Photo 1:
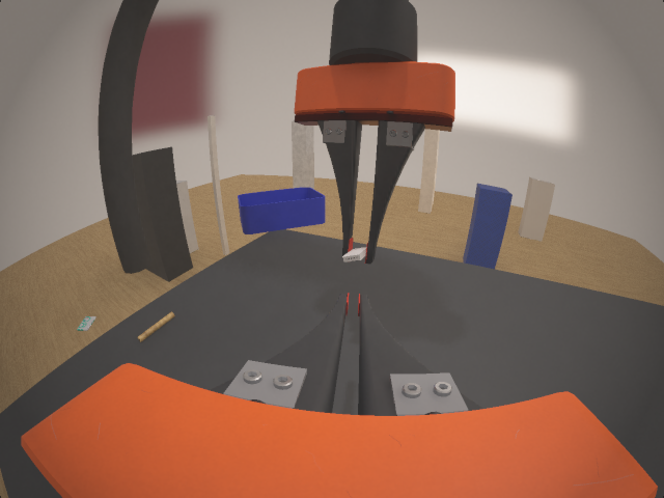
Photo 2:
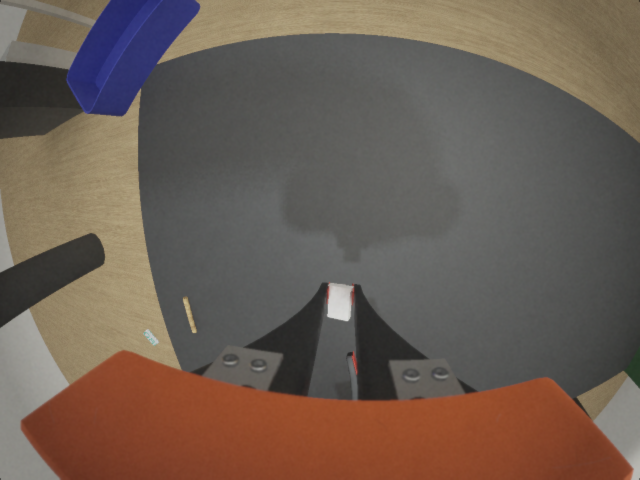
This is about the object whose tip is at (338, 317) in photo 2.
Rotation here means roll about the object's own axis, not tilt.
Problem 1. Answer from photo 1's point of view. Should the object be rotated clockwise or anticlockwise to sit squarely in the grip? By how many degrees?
clockwise, 19 degrees

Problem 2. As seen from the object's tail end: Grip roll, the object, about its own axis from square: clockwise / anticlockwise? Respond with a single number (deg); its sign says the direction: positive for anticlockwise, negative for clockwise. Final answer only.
-19

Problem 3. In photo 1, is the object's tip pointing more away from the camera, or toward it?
toward

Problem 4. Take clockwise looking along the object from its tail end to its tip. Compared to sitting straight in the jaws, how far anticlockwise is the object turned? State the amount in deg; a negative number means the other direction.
-19
